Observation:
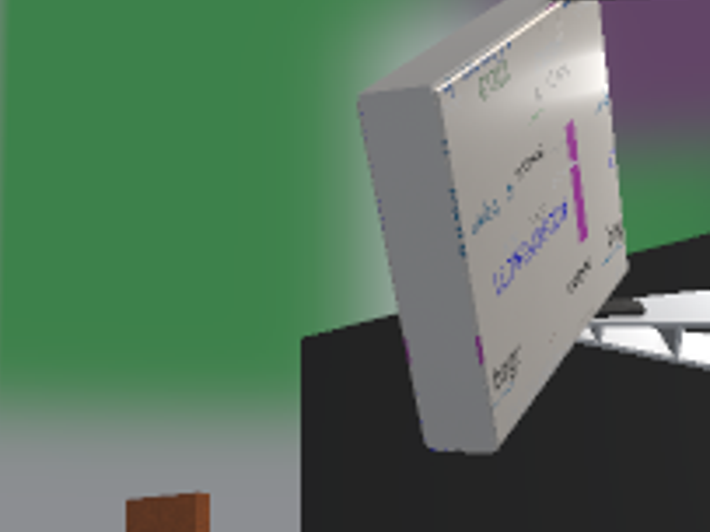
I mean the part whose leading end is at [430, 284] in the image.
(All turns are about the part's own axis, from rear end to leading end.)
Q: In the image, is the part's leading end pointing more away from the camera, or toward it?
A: toward
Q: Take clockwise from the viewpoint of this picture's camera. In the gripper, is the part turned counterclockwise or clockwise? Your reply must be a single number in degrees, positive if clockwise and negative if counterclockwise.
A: -13
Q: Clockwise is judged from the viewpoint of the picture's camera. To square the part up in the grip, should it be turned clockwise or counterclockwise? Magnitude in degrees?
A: 13° clockwise
